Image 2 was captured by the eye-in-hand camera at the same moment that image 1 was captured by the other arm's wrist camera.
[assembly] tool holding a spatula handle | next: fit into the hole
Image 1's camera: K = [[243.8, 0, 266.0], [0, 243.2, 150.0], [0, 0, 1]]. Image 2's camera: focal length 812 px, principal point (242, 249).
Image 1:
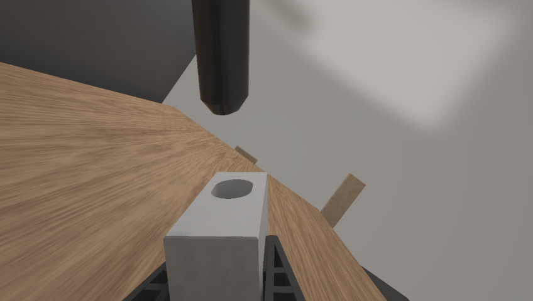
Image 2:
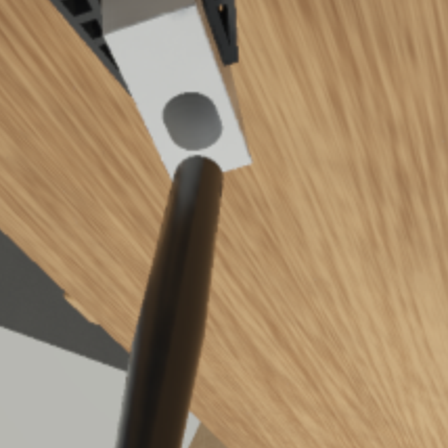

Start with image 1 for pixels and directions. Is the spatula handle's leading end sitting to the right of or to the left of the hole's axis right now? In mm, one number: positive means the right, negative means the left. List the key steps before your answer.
Leading end at (225, 109), hole at (232, 188)
Gap along the axis ≈ 25.3 mm
Pushed straight in, it lands at (229, 193)
Its miss has a component of 3.2 px to the left
Scale that way ≈ 3.22 px/mm
Offset = 3.2 / 3.22 = 1.0 mm
Answer: -1.0

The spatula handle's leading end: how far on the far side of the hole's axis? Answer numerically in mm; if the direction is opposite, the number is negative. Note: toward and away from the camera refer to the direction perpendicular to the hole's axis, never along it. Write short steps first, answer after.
Image 1: leading end at (225, 109), hole at (232, 188)
Image 2: leading end at (197, 179), hole at (192, 122)
Let g be the gap along the axis, d the offset away from image 1's camera, and s the offset to the right in image 1
s ≈ -1.0 mm
In image 1 it looks 22.0 mm out along the axis: 0.94 g + 0.35 d = 22.0
In image 2 it looks 11.7 mm out along the axis: 0.61 g + 0.73 d + 0.3 s = 11.7
Solving: g = 25.1 mm, d = -4.5 mm
Answer: -4.5

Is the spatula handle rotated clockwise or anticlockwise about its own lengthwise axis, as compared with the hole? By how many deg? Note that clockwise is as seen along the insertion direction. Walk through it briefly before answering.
Across its leading end, its midline runs from (218, 107) to (233, 112)
Matched to the hole, that would run from (215, 109) to (236, 110)
So it's rolled about 31° clockwise
Answer: 31 degrees clockwise

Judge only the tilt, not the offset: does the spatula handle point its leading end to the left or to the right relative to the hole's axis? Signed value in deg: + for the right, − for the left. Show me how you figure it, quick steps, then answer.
Leading end at (225, 109)
20 mm back along its center line: (223, 31)
If it were straight, that would be at (222, 33)
The difference has a component of 1.2 px to the right
At about 4.02 px/mm, that's 1.2 / 4.02 = 0.3 mm
Its back end leans asin(0.3 / 20) = 1° that way, so its leading end points to the left
Answer: -1

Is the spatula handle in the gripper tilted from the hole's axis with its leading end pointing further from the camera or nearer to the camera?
further
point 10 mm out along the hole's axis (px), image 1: (231, 158)
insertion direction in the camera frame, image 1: [0.01, 0.98, 0.21]
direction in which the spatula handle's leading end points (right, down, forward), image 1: [-0.05, 0.86, 0.51]
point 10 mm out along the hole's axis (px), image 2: (197, 149)
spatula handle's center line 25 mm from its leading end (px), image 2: (186, 238)
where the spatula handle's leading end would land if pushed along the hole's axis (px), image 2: (186, 106)
